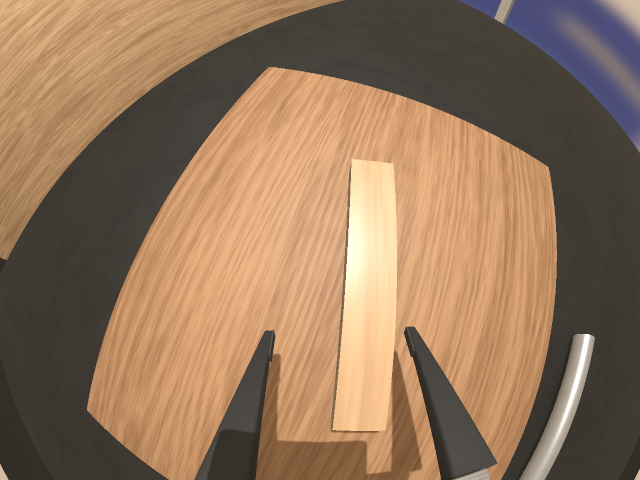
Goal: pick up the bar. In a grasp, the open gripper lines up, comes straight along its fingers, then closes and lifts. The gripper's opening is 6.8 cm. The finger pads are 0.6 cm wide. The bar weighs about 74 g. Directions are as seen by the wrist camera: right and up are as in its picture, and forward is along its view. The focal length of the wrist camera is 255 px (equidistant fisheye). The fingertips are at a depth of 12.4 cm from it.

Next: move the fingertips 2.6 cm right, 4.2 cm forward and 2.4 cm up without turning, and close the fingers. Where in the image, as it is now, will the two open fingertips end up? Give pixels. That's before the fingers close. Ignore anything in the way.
[323, 276] and [421, 273]

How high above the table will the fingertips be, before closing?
0.6 cm

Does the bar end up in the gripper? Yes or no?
Yes
